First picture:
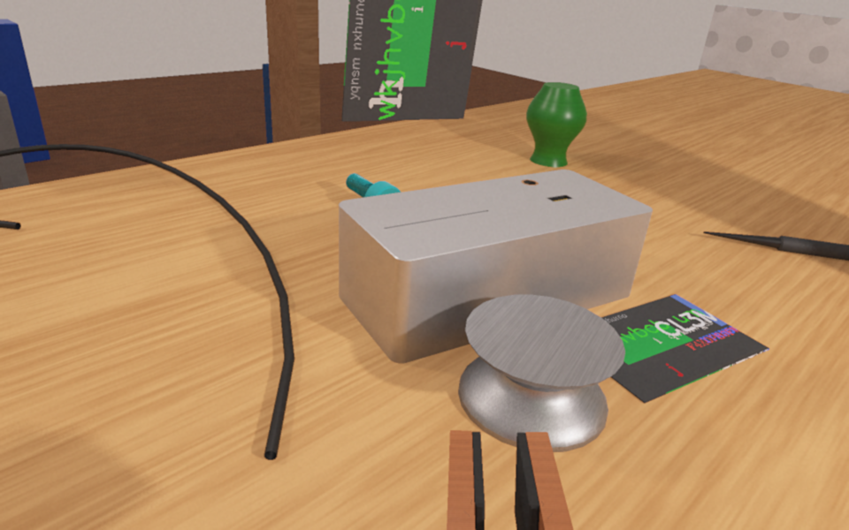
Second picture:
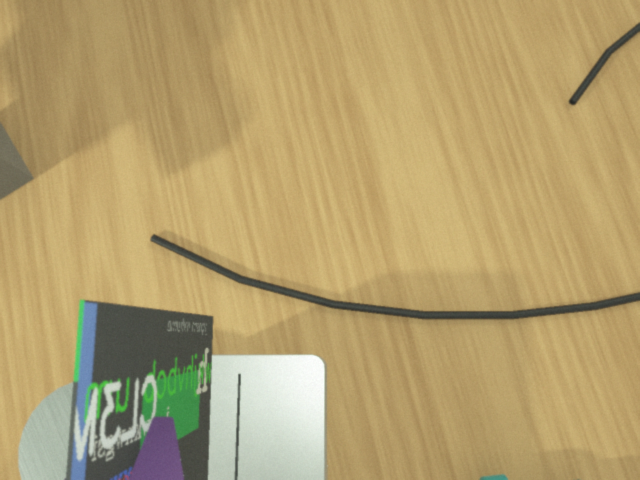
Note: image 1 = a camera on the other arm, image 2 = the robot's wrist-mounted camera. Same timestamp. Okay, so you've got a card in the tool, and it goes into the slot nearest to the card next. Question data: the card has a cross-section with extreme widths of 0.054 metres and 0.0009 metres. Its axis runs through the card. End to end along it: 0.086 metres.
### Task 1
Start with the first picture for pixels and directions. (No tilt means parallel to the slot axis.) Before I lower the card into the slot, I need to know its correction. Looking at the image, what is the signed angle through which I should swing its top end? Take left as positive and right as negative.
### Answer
3°
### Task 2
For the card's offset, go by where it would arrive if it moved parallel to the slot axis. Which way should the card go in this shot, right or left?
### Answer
It should go right.
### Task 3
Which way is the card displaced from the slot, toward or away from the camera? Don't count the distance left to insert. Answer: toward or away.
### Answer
toward
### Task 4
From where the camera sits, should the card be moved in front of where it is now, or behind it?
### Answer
behind
